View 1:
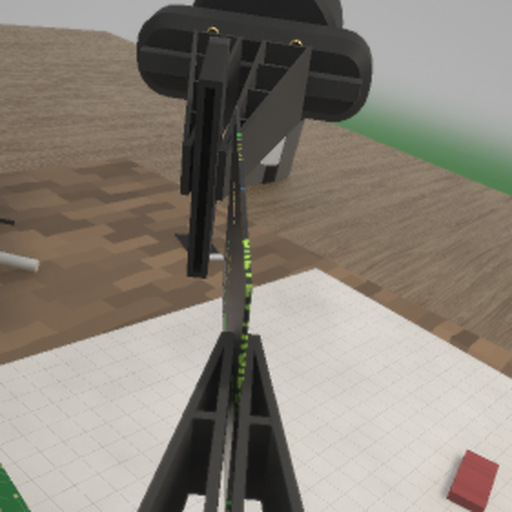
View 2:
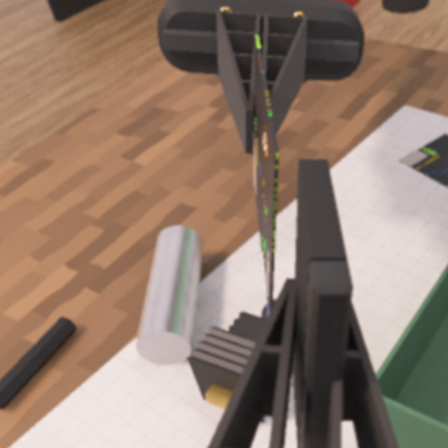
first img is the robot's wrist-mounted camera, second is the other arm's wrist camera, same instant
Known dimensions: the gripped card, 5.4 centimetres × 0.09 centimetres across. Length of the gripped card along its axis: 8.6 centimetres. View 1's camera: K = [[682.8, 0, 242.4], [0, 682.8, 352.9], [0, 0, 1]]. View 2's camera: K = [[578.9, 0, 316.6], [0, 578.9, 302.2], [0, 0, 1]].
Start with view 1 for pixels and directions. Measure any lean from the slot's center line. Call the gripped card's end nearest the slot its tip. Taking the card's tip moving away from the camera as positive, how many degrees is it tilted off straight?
1.6°
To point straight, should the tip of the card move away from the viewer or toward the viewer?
toward
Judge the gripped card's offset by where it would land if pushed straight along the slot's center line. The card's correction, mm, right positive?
-8.0 mm
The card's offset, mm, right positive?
8.0 mm
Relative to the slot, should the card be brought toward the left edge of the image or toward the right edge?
It should be brought toward the left edge.
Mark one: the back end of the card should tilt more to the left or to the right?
left
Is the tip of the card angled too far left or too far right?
Too far left
